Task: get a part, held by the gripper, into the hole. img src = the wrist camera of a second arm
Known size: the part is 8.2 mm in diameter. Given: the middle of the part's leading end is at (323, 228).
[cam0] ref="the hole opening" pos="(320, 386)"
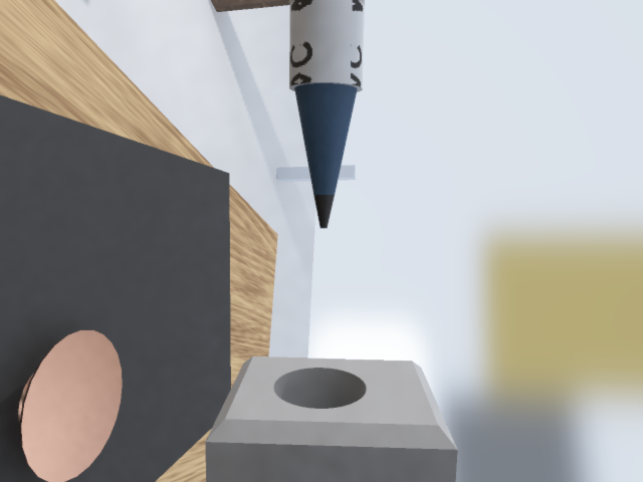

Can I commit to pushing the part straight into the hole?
Yes. It's lined up and straight, so guide it straight in.

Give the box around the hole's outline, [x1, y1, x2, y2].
[273, 367, 366, 408]

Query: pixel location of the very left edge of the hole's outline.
(273, 385)

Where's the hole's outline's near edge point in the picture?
(319, 408)

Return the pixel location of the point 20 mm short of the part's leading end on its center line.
(326, 50)

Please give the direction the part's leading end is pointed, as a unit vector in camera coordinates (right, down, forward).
[-0.02, 0.99, 0.14]

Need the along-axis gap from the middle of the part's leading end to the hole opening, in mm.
20 mm

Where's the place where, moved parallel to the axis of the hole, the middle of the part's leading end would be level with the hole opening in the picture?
(321, 390)

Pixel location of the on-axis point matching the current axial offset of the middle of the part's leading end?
(322, 227)
